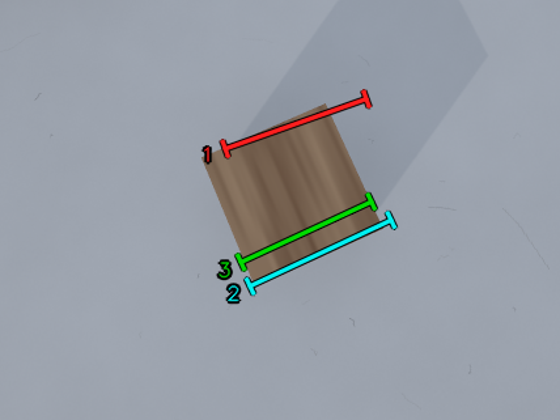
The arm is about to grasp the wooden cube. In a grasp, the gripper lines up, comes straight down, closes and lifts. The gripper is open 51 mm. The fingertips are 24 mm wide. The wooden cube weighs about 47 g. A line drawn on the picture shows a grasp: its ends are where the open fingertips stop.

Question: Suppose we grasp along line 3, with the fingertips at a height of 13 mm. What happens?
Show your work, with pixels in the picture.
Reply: Open fingertips: (240, 262) and (371, 201)
Way in: clear.
The fingers overlap it by 30 mm from their tips.
Width at the pads: 42 mm
Once gripped, the pads press on it head-on.
Weight: about 47 g
Center of mass: (291, 195), 15 mm horizontally from the middle of where it's gripped
The pads can hold that.
Answer: It's held firmly, and lifts cleanly.
